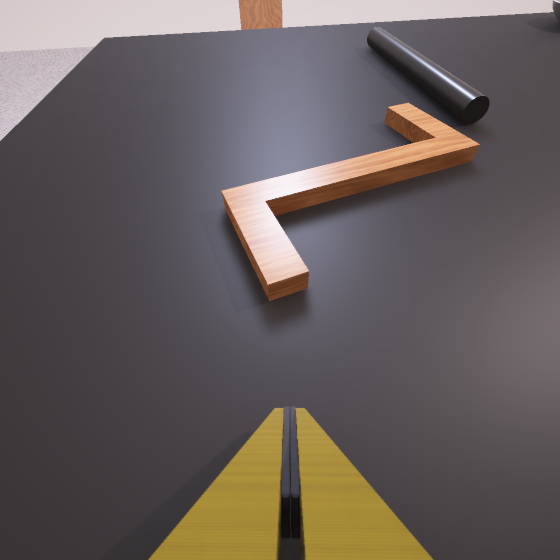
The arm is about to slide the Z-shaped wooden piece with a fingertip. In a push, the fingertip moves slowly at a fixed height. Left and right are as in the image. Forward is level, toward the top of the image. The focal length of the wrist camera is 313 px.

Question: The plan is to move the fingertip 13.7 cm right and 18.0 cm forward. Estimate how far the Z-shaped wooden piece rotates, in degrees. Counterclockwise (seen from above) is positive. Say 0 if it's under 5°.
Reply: 0

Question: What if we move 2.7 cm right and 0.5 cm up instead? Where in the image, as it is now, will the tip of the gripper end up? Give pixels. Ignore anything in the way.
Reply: (377, 413)

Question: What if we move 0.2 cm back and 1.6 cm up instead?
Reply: (289, 410)
